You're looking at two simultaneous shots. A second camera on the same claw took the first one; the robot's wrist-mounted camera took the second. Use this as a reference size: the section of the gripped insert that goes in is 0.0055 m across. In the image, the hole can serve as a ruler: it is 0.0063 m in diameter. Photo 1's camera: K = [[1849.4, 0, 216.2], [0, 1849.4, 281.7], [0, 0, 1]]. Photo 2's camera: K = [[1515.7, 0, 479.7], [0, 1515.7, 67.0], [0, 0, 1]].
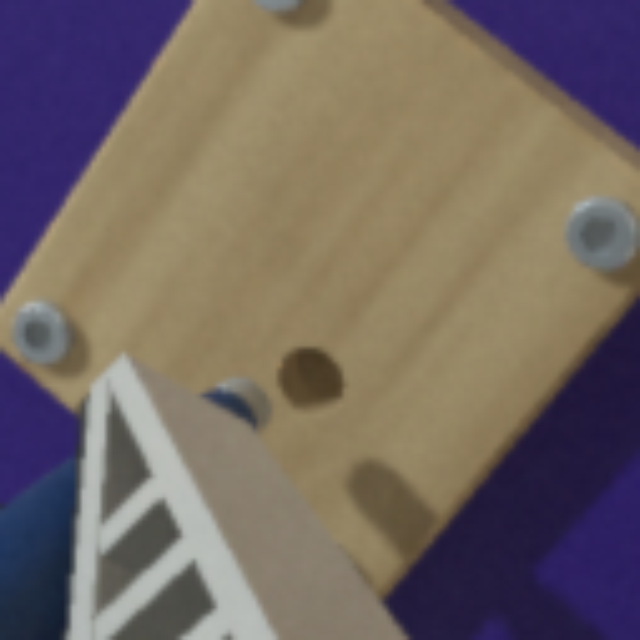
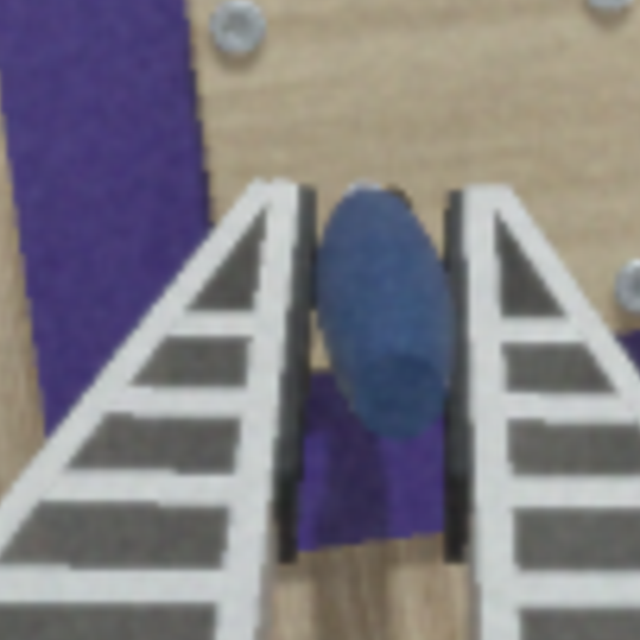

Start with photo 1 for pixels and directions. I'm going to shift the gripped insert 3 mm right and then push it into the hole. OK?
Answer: No. Tilt the gripped insert's back end 2 deg left, pivoting on its tip. Then make that move, and push it straight in.

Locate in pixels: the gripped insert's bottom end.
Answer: [242, 406]

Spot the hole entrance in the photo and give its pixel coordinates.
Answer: [311, 381]

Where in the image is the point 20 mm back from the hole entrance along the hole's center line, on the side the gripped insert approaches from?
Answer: [224, 452]

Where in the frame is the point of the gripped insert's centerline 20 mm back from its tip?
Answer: [153, 484]

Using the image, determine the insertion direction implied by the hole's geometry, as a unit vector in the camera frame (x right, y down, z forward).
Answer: [0.40, -0.24, 0.89]

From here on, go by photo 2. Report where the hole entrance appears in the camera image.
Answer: [385, 213]

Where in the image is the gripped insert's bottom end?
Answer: [365, 205]

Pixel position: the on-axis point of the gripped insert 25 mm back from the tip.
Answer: [375, 259]

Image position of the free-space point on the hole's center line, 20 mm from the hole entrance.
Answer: [389, 248]

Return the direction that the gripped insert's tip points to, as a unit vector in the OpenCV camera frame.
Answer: [-0.11, -0.11, 0.99]

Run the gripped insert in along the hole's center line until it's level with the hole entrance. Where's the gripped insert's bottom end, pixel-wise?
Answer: [365, 193]

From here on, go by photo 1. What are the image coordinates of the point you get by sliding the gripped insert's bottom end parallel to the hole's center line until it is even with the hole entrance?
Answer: [277, 379]
